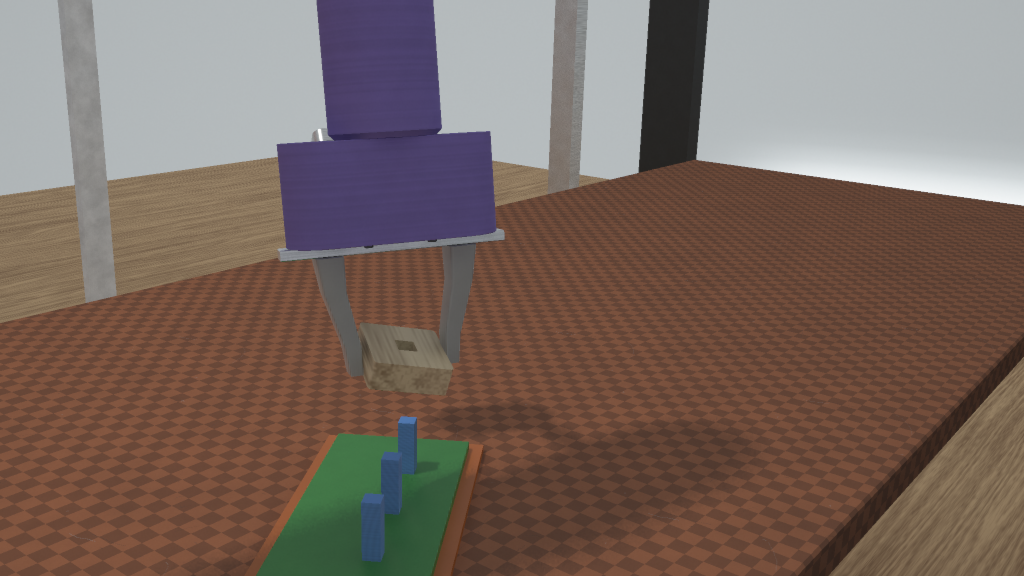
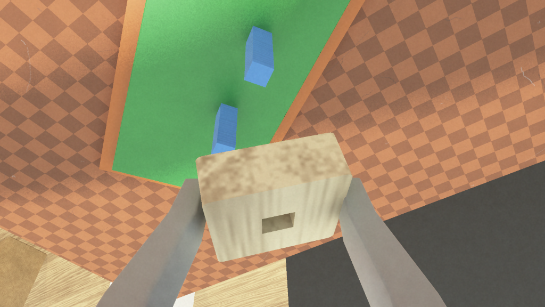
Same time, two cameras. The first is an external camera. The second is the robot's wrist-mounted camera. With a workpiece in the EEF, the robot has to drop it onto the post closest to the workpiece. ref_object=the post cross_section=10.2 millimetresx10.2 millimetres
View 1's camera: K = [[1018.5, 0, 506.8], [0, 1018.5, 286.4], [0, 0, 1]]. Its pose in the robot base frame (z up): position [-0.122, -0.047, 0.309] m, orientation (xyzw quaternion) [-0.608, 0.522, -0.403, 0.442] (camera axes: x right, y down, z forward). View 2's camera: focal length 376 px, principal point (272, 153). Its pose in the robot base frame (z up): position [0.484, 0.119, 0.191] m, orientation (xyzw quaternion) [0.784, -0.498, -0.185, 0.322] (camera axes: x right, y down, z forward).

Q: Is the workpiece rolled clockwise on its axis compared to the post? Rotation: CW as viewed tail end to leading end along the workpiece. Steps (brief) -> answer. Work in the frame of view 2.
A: Across its leading end, its midline runs from (204, 194) to (326, 169)
Matched to the post, that would run from (206, 179) to (318, 184)
So it's rolled about 24° counterclockwise
Final answer: No
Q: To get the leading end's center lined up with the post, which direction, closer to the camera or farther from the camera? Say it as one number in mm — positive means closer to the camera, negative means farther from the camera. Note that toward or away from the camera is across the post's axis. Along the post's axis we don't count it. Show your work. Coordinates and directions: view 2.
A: View 2: leading end at (266, 181), post at (259, 74)
View 1: leading end at (398, 371), post at (391, 456)
Let g be the gap along the axis, d the offset away from view 2's camera, and s the offset to the right in view 2
s ≈ 2.3 mm
In view 2 it looks 37.3 mm out along the axis: 0.53 g + 0.85 d - 0.01 s = 37.3
In view 1 it looks 46.1 mm out along the axis: 0.9 g - 0.43 d + 0.09 s = 46.1
Solving: g = 55.5 mm, d = 9.3 mm
Final answer: 9.3
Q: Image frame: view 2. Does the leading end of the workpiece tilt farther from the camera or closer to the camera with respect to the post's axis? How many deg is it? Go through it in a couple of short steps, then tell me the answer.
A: Leading end at (266, 181)
10 mm back along its center line: (273, 206)
If it were straight, that would be at (267, 204)
The difference has a component of 3.2 px farther from the camera
At about 1.86 px/mm, that's 3.2 / 1.86 = 1.7 mm
Its tail end leans asin(1.7 / 10) = 10° that way, so its leading end points closer to the camera
Final answer: 10° closer
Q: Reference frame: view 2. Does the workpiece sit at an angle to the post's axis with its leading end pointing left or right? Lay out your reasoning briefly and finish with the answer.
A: Leading end at (266, 181)
10 mm back along its center line: (273, 206)
If it were straight, that would be at (267, 204)
The difference has a component of 6.1 px right
At about 2.95 px/mm, that's 6.1 / 2.95 = 2.1 mm
Its tail end leans asin(2.1 / 10) = 12° that way, so its leading end points left
Final answer: Left
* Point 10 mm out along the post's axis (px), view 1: (391, 440)
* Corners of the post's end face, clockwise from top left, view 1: (384, 451), (401, 452), (398, 460), (381, 459)
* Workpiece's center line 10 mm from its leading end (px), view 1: (403, 355)
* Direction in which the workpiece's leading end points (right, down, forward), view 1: [-0.28, 0.89, 0.37]
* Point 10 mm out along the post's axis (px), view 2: (259, 87)
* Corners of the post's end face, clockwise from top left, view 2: (252, 61), (274, 69), (265, 87), (244, 80)
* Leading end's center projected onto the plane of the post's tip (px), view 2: (264, 92)
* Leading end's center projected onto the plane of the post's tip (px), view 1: (399, 462)
